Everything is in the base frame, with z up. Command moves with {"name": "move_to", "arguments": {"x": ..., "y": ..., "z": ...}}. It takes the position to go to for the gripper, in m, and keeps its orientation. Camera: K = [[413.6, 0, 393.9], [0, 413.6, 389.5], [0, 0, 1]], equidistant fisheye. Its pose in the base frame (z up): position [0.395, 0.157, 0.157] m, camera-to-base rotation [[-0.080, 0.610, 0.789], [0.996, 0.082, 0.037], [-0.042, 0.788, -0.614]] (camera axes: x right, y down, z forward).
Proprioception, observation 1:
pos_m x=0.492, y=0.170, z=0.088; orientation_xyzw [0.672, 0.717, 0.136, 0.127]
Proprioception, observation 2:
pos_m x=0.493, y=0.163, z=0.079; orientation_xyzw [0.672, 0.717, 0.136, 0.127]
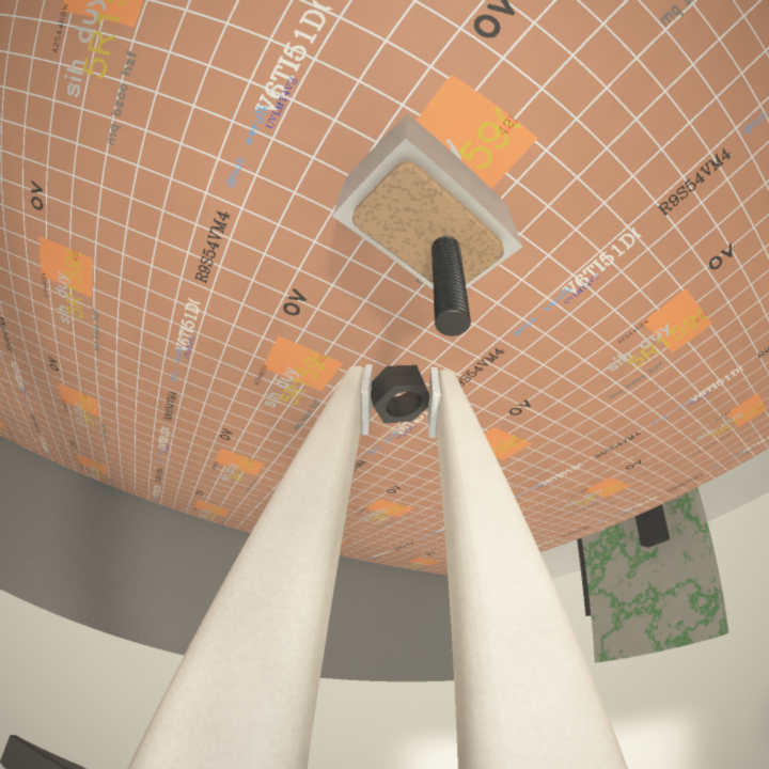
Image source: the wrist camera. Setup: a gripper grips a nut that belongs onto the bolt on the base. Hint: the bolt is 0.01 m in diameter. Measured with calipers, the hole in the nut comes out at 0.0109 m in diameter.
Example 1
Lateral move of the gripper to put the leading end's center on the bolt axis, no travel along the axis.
{"name": "move_to", "arguments": {"x": 0.469, "y": 0.176, "z": 0.079}}
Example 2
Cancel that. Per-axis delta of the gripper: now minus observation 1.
x=0.001, y=-0.007, z=-0.009
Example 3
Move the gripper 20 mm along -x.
{"name": "move_to", "arguments": {"x": 0.473, "y": 0.163, "z": 0.079}}
